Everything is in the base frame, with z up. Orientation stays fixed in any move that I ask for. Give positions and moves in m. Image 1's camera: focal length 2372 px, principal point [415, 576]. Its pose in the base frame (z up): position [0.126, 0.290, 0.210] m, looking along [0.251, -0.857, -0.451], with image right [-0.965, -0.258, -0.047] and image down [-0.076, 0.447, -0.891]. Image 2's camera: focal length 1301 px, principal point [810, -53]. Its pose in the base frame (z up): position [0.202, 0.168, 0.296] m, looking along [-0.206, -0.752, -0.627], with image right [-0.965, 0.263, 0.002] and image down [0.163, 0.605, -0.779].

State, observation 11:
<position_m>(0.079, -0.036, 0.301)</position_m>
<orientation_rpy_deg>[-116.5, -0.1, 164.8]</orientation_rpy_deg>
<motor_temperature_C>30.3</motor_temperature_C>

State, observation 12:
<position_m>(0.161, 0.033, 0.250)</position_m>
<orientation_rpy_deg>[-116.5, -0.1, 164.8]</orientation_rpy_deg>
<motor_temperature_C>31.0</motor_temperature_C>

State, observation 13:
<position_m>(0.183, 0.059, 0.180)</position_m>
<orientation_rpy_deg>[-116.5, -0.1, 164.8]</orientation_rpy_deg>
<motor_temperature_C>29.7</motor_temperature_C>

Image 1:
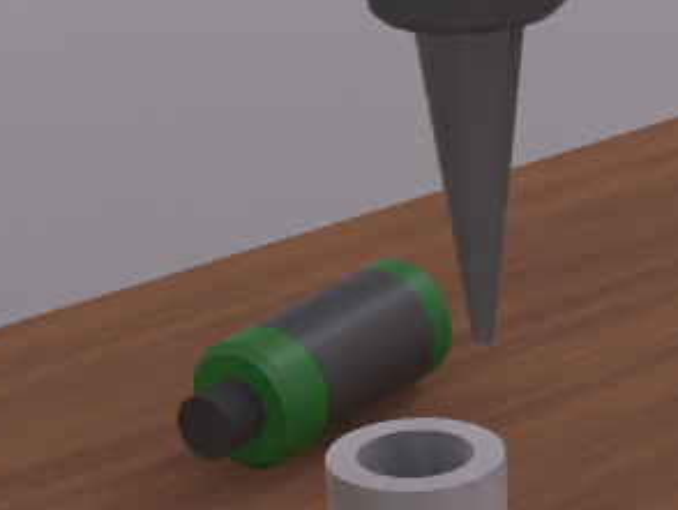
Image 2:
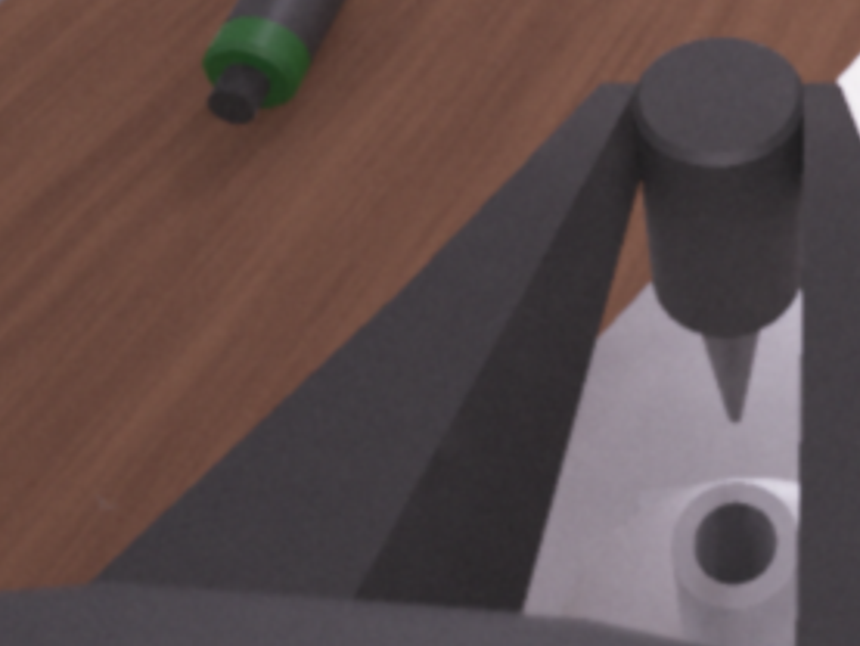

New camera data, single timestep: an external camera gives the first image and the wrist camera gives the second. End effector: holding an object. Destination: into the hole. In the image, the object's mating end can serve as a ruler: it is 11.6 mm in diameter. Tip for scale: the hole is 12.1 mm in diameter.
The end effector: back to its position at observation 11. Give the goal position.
(0.079, -0.036, 0.301)
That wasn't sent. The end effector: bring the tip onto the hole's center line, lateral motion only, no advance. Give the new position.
(0.187, 0.075, 0.180)
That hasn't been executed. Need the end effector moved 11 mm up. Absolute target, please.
(0.183, 0.059, 0.191)
